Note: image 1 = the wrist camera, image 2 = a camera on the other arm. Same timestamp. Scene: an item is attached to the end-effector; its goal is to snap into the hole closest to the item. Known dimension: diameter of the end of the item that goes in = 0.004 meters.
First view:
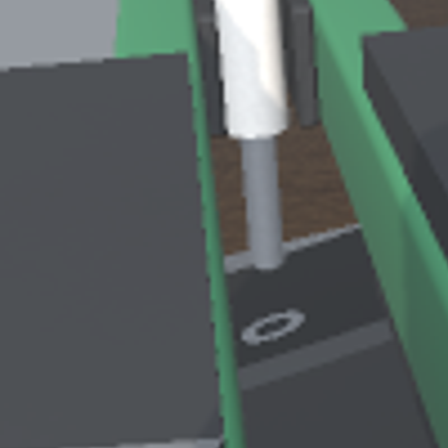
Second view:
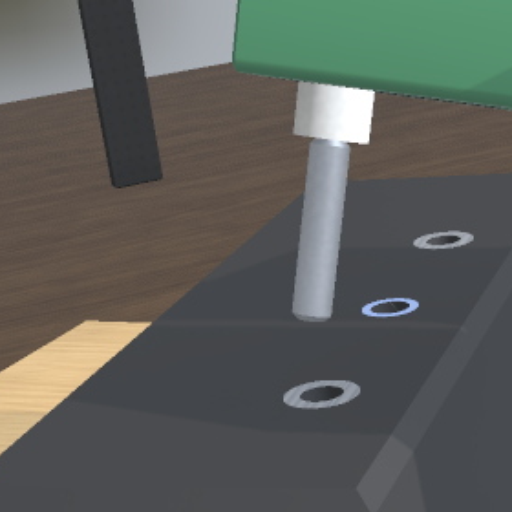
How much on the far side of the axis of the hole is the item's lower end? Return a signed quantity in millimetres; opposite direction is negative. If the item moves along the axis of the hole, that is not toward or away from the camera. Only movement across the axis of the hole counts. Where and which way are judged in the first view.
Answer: 0.6
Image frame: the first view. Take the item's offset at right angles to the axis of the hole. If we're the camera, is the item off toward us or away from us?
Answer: away from us
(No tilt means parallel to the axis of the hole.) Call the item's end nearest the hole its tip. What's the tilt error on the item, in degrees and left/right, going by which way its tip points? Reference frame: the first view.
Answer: 13° left
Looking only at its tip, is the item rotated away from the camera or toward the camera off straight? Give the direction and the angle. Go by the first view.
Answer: Away from the camera, 11°
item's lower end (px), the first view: [268, 265]
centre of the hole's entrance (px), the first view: [272, 327]
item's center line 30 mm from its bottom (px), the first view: [248, 26]
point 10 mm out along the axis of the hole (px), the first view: [245, 252]
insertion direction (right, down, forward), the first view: [0.33, 0.94, 0.08]
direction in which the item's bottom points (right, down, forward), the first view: [0.09, 0.96, 0.26]
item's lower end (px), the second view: [310, 319]
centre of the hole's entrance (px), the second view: [321, 394]
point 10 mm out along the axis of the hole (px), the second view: [308, 300]
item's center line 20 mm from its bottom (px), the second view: [333, 118]
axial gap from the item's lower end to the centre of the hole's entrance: 7.3 mm
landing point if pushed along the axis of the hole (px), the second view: [320, 387]
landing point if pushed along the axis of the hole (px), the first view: [287, 319]
